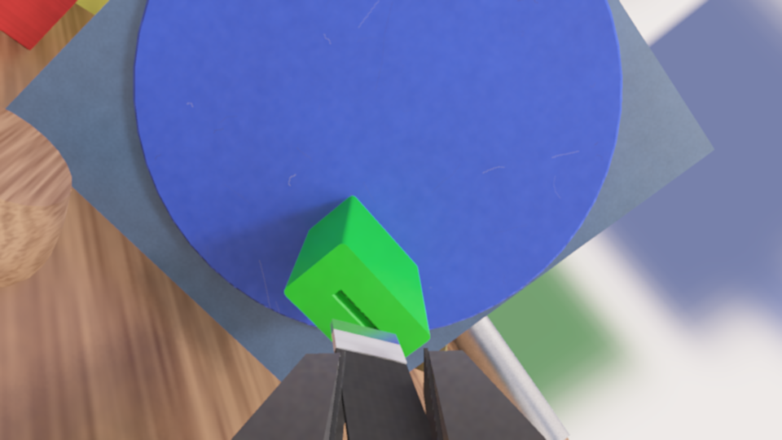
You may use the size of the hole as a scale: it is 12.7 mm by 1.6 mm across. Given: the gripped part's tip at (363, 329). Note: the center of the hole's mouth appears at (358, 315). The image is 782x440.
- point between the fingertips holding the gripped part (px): (384, 372)
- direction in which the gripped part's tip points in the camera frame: [-0.18, -0.26, 0.95]
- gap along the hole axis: 0.82 cm
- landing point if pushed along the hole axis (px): (364, 308)

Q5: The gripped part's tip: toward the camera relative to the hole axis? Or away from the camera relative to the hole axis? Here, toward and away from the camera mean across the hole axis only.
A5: toward

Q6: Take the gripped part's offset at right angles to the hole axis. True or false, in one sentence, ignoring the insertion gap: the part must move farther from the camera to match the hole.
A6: True, it must move farther from the camera.

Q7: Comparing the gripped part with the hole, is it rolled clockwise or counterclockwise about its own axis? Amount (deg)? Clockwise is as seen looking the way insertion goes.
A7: counterclockwise, 30 degrees

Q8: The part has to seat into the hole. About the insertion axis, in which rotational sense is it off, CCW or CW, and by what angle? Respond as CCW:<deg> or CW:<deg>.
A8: CCW:30

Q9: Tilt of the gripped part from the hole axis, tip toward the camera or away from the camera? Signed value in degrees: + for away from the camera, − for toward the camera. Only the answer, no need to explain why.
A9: 3

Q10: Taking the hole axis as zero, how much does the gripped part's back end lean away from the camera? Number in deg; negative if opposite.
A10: -3

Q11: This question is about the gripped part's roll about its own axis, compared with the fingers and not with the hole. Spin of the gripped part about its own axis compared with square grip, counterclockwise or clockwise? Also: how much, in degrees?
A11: clockwise, 21 degrees

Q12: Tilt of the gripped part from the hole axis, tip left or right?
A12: left

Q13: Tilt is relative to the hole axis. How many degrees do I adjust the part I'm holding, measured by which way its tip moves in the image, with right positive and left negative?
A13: 9°
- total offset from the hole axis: 0.19 cm
